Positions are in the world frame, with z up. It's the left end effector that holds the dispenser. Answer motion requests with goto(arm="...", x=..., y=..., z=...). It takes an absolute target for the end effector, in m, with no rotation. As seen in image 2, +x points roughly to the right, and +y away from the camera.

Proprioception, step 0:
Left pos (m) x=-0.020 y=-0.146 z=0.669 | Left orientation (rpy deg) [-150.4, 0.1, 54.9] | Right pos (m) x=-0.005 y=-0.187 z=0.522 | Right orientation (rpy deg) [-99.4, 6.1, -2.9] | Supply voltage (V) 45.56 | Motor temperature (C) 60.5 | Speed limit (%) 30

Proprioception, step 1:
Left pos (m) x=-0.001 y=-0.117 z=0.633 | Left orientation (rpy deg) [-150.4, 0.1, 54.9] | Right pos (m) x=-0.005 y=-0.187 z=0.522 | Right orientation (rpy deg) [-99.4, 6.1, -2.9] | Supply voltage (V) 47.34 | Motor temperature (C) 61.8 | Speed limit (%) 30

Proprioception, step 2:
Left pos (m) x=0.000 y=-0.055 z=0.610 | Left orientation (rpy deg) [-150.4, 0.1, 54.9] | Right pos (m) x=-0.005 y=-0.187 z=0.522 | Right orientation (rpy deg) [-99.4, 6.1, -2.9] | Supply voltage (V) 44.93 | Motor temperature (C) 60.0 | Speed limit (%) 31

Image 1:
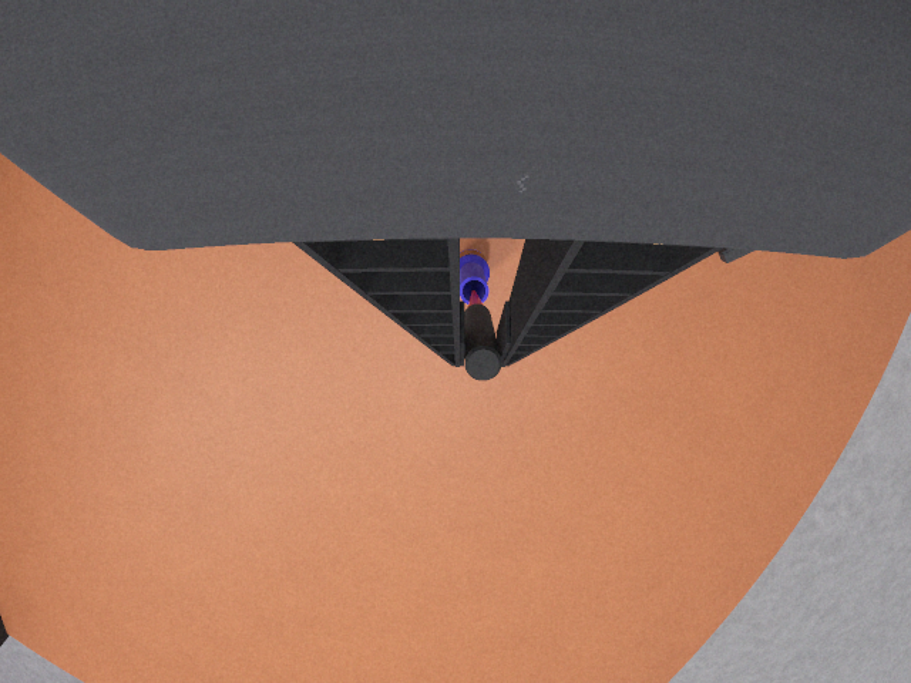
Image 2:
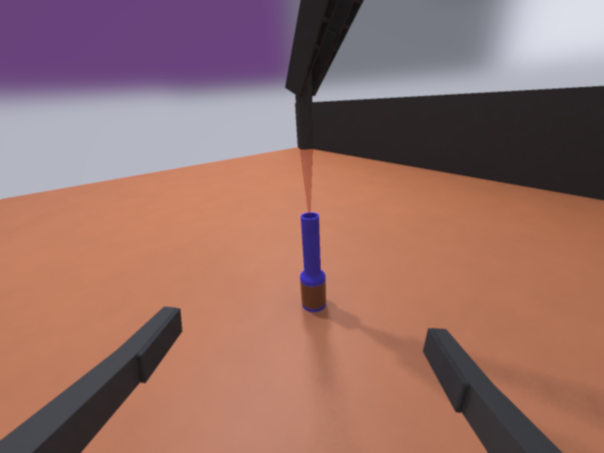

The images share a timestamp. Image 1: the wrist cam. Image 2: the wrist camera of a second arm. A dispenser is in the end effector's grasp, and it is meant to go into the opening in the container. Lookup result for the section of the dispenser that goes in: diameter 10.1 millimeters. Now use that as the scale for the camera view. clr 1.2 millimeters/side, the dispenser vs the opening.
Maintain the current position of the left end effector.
goto(arm="left", x=0.000, y=-0.055, z=0.610)
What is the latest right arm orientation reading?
[-99.4, 6.1, -2.9]
